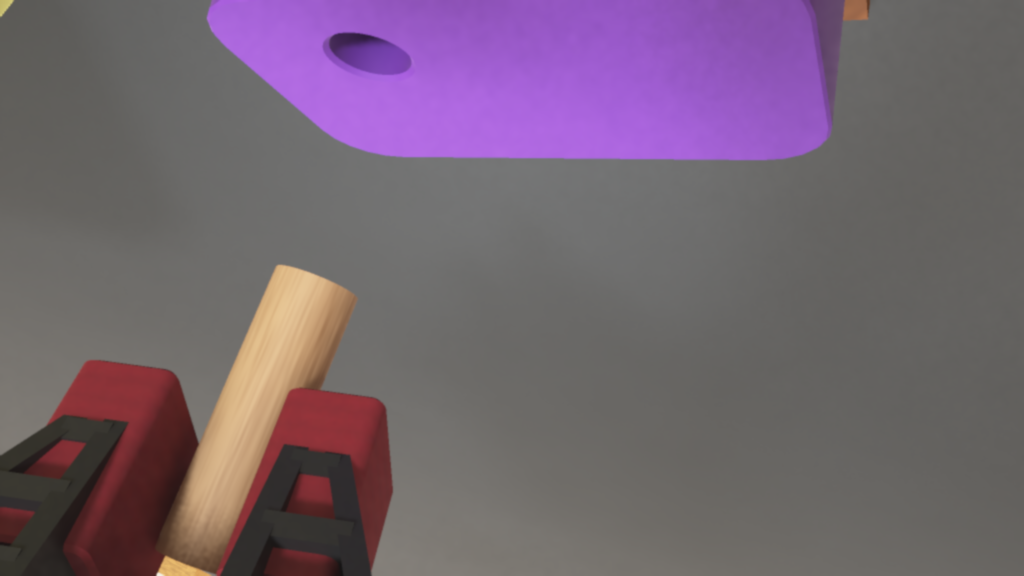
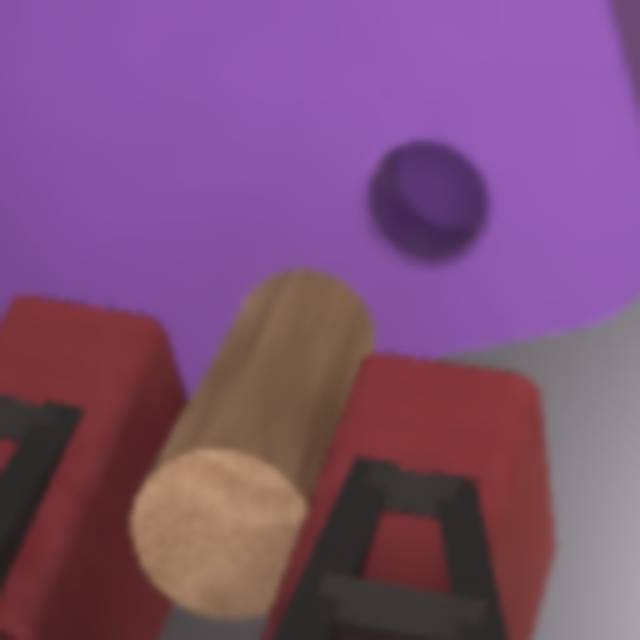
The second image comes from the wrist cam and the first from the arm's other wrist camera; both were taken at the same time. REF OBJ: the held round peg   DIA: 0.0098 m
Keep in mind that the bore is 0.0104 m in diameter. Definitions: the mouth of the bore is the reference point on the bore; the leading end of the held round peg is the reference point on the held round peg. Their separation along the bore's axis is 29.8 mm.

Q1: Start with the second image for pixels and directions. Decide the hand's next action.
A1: Tilt the held round peg's back end 10° to the left, pivoting on its leading end. Shift the held round peg 1 mm to the right and 2 mm toward the top of the picture. Then slide it straight in.
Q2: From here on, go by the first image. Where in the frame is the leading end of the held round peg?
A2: (317, 283)
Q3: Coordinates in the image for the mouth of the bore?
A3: (369, 58)
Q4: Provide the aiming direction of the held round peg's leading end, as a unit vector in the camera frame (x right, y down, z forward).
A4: [0.34, -0.91, 0.22]
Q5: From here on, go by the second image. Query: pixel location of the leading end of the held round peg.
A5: (305, 336)
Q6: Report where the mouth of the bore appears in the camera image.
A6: (424, 202)
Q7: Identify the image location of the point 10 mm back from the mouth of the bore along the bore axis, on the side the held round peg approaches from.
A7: (393, 235)
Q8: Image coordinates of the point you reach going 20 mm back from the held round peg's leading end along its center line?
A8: (259, 446)
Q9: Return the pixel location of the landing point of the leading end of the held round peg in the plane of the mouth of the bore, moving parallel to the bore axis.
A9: (413, 219)
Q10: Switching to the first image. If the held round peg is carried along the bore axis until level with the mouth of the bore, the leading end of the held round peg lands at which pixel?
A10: (374, 52)
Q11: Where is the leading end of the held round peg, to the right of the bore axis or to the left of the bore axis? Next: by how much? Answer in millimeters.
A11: 0 mm
